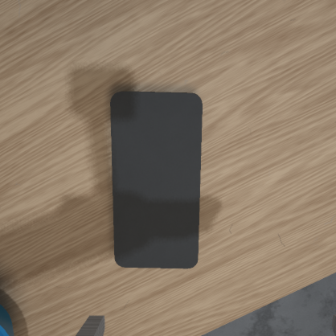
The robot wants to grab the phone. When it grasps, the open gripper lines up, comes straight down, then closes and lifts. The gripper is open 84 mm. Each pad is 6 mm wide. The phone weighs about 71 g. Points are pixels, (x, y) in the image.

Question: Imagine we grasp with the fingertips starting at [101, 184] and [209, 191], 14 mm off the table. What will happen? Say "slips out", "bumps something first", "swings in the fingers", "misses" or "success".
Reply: misses
